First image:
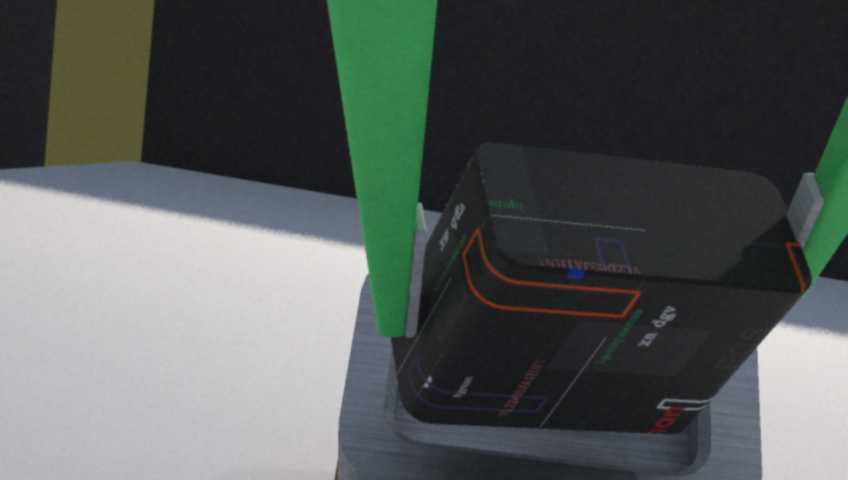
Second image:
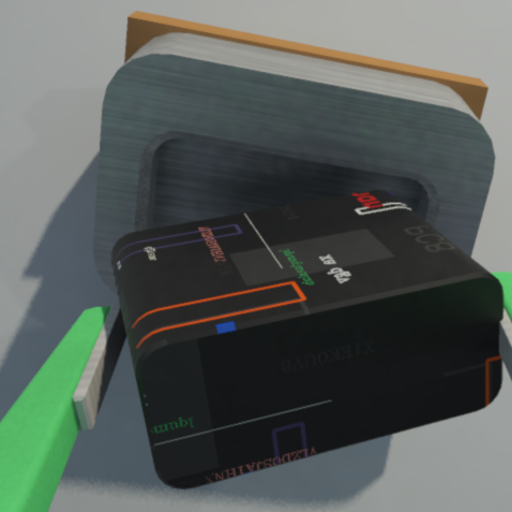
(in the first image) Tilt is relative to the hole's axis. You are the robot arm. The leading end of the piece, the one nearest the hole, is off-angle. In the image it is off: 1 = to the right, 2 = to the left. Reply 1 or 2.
2
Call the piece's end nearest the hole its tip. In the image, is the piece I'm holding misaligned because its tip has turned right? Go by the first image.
No
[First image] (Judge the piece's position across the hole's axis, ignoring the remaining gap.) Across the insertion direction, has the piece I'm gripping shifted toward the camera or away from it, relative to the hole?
It has shifted toward the camera.
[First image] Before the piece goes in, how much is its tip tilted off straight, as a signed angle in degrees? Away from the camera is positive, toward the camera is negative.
-6°
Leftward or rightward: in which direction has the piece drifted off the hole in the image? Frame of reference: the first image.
Leftward
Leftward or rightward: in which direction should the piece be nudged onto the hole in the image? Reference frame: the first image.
Rightward
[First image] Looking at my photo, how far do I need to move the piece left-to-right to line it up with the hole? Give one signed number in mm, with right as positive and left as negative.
+2.4 mm
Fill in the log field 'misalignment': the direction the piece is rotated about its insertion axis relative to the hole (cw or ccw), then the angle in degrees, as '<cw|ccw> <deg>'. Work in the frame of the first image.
ccw 15
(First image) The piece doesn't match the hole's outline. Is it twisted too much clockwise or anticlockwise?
anticlockwise
